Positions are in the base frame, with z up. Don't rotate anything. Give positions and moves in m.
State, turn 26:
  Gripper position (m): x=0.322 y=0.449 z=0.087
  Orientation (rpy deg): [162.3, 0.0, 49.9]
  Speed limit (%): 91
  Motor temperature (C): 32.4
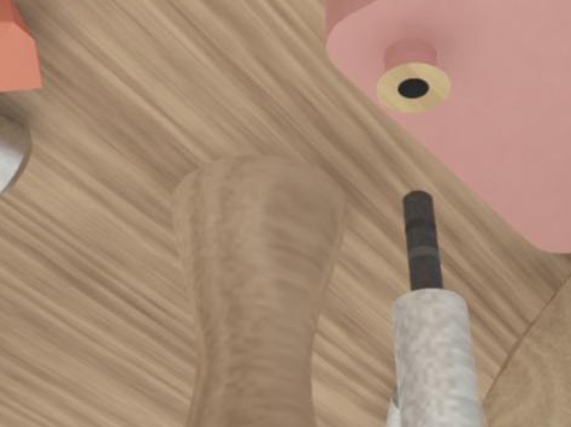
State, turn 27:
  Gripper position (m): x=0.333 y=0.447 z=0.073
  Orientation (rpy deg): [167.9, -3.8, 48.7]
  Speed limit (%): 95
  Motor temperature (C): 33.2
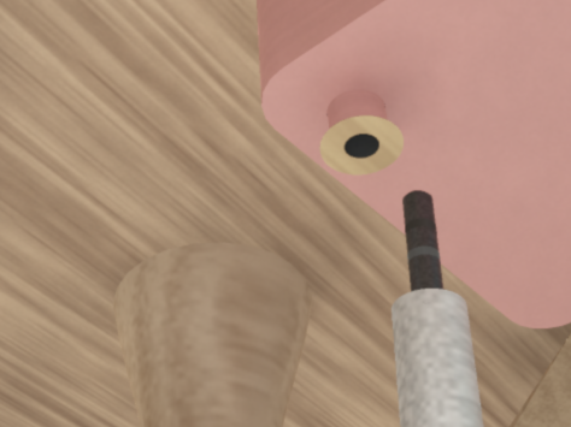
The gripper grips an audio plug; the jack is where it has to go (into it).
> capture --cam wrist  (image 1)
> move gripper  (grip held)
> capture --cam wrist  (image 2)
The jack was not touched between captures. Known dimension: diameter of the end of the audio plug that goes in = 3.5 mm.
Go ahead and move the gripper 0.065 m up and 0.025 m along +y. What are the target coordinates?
x=0.333 y=0.472 z=0.138
